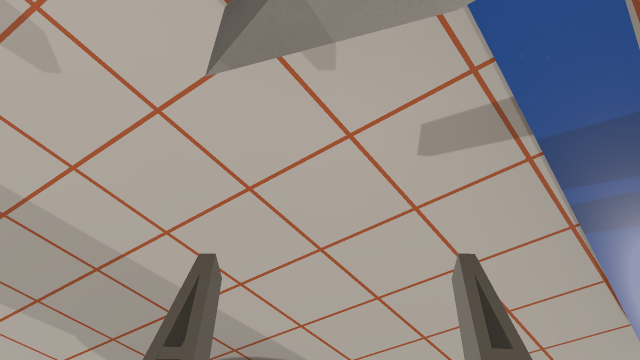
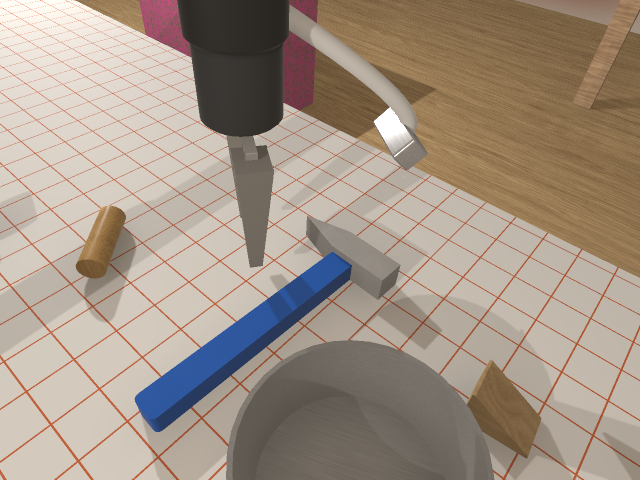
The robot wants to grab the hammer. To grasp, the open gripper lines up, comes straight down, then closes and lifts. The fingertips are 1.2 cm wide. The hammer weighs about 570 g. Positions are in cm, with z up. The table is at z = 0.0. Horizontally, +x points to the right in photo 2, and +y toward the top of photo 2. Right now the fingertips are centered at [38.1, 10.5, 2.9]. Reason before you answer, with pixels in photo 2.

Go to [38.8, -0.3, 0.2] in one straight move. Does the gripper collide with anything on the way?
Path of the gripper's tip: [250, 239] to [247, 354]
Height above the table: 2.9 cm to 0.2 cm
After 3.6 cm, a finger hits the hammer at [262, 302].
Answer: Yes.
